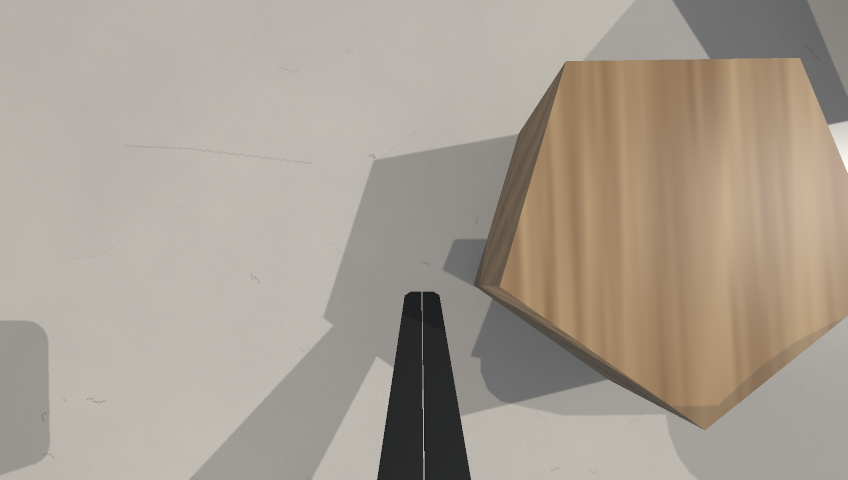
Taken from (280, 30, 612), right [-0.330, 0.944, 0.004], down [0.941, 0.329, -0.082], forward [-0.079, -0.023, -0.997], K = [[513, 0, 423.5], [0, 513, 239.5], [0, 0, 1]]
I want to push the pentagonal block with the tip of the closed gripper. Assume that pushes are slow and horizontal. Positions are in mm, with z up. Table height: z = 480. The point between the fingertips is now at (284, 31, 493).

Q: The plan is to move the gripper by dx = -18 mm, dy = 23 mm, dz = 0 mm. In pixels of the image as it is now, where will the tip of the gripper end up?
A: (543, 259)

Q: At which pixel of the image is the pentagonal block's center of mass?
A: (638, 232)

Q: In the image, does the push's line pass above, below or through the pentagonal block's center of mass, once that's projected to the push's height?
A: Through it

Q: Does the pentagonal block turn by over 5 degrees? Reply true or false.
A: false
